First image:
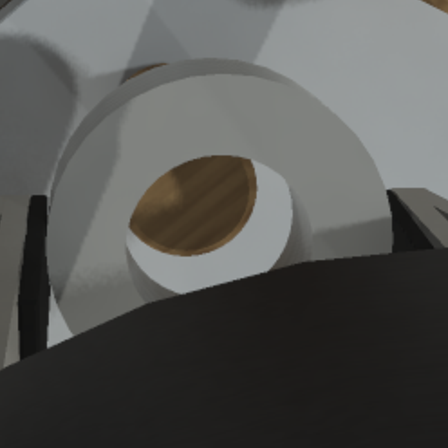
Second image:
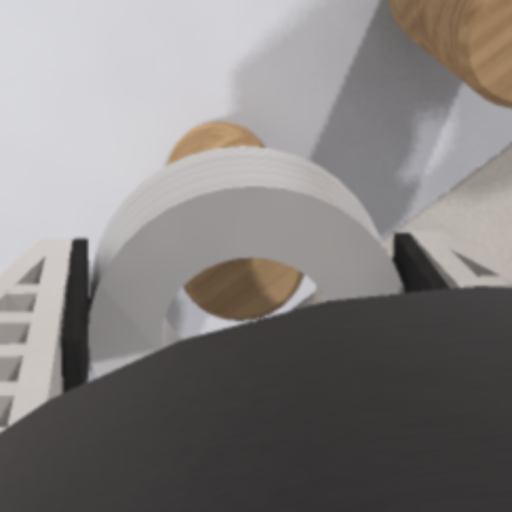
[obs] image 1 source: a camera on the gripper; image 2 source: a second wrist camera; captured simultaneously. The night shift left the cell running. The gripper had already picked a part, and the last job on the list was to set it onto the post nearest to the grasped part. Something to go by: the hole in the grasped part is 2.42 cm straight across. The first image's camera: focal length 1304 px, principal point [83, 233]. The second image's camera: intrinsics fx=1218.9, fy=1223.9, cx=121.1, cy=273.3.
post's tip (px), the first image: [187, 192]
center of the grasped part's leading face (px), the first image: [206, 215]
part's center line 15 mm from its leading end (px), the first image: [217, 243]
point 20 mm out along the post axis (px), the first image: [199, 232]
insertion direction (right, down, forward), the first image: [0.00, -0.30, 0.95]
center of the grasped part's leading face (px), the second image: [237, 286]
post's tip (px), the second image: [242, 264]
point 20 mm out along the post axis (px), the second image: [256, 313]
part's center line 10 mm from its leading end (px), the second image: [243, 315]
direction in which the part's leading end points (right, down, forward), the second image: [0.00, -0.41, 0.91]
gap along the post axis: 10.6 mm
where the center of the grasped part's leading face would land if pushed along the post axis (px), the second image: [231, 261]
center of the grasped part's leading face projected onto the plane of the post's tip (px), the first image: [200, 195]
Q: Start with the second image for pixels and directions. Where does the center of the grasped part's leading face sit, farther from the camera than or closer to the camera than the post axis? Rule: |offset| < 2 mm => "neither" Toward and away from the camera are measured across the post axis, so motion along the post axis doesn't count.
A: neither
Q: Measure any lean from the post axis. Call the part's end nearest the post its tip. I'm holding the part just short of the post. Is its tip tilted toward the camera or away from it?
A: Toward the camera.
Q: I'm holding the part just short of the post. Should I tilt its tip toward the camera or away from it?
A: Away from the camera.
